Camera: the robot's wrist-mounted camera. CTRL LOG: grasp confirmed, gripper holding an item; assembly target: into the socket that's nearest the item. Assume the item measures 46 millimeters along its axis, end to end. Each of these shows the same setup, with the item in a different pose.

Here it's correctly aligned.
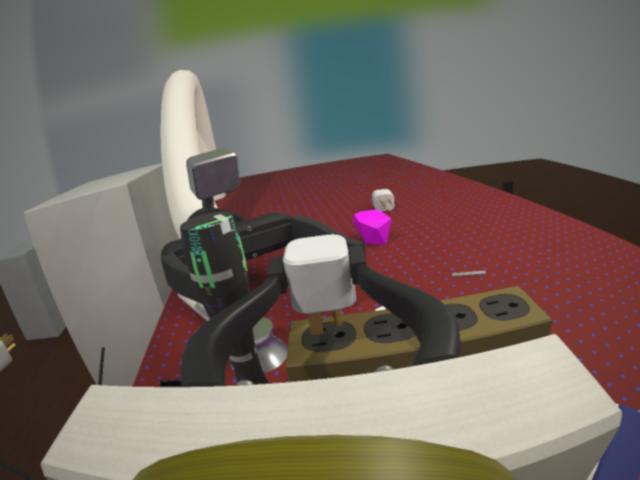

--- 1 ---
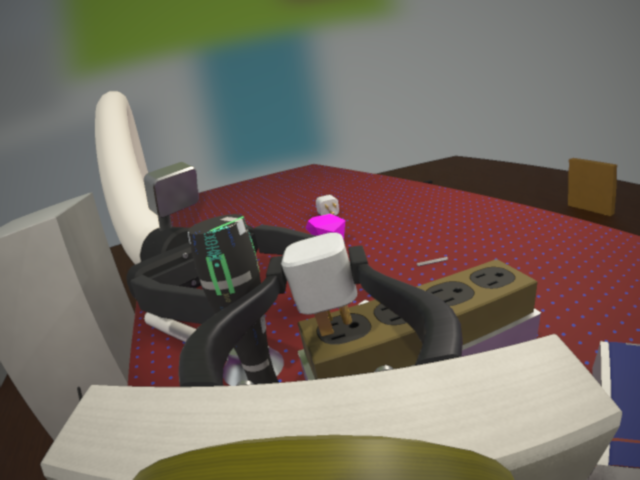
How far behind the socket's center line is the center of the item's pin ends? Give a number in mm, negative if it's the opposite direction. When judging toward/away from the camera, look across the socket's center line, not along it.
-5

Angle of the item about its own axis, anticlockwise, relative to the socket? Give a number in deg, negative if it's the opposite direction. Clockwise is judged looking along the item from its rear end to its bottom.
-14
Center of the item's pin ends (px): (337, 325)
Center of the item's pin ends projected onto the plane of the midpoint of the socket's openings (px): (338, 334)
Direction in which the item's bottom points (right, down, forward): [0.28, 0.91, 0.30]

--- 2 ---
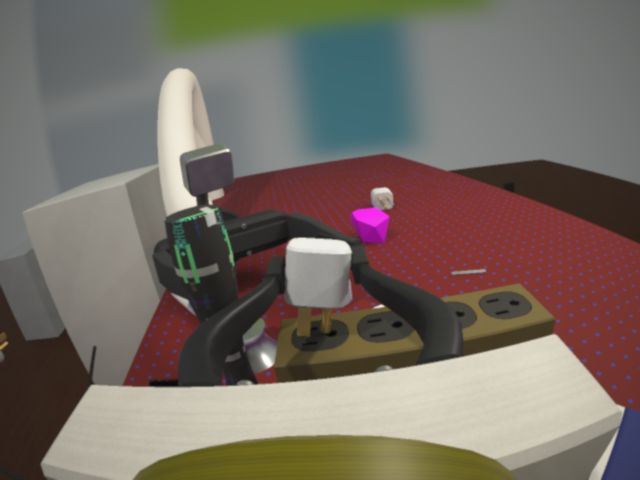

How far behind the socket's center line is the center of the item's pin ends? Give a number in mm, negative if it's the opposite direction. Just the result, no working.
0

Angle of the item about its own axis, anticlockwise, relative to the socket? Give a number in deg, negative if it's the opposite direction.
0
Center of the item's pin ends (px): (313, 331)
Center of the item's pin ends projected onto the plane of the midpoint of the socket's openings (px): (314, 334)
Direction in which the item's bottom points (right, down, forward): [-0.06, 0.98, 0.17]

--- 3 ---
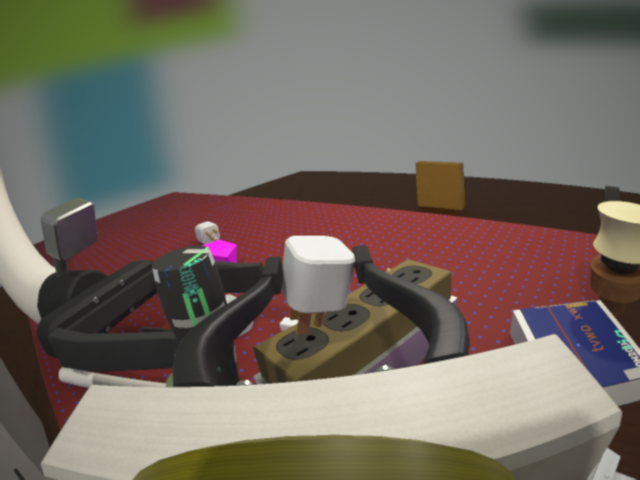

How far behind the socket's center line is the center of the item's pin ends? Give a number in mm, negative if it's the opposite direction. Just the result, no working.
-7

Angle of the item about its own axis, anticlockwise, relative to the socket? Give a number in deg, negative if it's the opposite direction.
-21
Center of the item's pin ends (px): (307, 325)
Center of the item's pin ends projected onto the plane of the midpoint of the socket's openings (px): (312, 348)
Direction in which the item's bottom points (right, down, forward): [-0.15, 0.92, 0.35]
